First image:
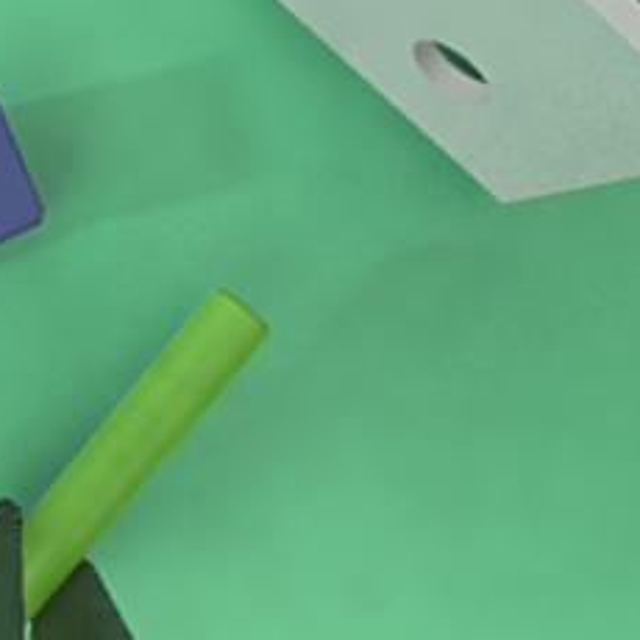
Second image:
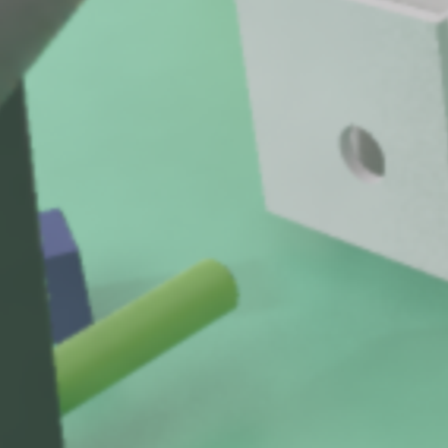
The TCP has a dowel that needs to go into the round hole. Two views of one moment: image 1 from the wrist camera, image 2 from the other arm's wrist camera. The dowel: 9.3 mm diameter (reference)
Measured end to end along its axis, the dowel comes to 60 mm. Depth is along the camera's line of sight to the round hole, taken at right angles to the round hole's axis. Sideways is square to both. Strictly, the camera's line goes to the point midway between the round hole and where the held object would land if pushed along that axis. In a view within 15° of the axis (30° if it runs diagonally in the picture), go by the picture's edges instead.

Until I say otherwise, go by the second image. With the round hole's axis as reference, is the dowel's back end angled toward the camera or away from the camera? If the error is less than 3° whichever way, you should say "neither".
neither
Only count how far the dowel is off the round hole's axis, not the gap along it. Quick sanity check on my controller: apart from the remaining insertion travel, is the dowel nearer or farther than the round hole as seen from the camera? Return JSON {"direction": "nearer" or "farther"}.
{"direction": "farther"}
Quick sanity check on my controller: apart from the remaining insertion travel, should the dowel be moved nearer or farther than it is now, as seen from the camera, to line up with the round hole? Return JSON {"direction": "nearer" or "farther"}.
{"direction": "nearer"}
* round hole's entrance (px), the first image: (451, 73)
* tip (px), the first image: (244, 308)
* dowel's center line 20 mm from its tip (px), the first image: (142, 431)
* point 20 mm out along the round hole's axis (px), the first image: (332, 216)
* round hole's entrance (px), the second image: (362, 154)
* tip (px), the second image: (221, 282)
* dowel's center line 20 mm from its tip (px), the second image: (124, 341)
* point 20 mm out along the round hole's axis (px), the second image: (276, 204)
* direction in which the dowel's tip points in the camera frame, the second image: [0.67, -0.37, 0.64]
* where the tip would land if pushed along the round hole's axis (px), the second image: (367, 194)
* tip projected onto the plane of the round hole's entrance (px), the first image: (426, 87)
